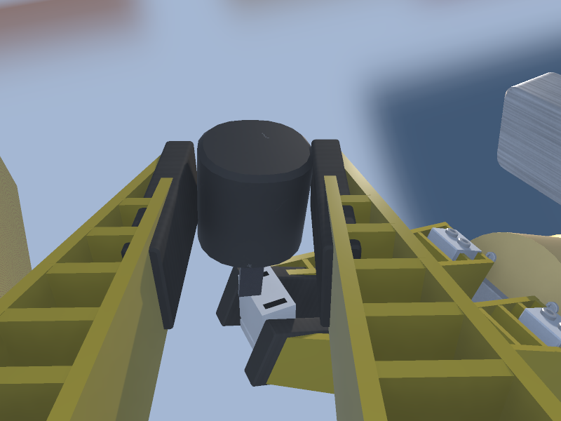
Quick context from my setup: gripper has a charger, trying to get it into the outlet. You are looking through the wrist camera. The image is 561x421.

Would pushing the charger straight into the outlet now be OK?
Not yet. Tilt the charger's back end 4.6° to the left and 4.2° further from the camera, pivoting on its tip. Turn it 13.0° anticlockwise, as seen from its back end. Shift the charger 5.8 mm to the right and 0.5 mm nearer to the camera. Then guide it straight in.

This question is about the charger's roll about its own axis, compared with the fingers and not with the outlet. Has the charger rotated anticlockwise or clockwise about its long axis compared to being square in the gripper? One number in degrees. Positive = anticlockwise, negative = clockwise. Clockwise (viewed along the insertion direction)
+11.6

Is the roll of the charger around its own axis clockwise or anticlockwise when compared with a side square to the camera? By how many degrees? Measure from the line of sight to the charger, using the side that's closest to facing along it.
12.1° anticlockwise

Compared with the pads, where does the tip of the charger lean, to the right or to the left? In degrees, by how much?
6.5° left
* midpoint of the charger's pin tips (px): [246, 278]
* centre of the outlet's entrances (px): [266, 289]
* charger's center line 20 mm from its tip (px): [250, 226]
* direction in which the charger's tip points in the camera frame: [-0.11, 0.77, 0.62]
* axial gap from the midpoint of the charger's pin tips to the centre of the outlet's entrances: 4.0 mm
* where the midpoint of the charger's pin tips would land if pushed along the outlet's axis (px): [246, 288]
